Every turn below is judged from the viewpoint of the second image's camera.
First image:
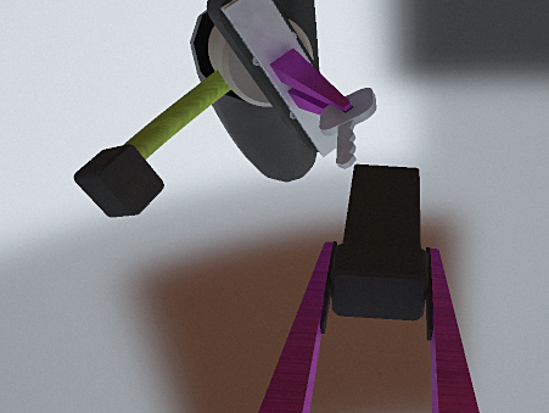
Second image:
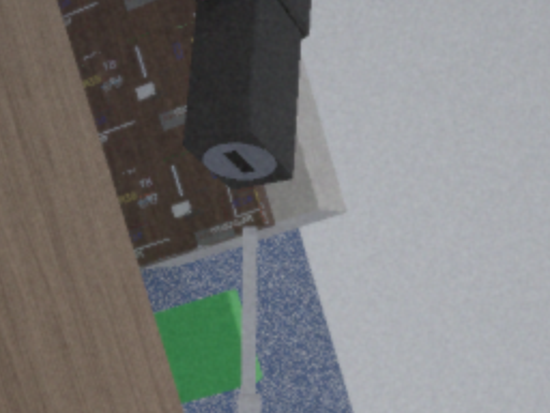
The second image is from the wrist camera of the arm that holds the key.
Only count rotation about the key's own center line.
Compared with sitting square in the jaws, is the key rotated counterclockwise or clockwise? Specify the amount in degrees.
0°
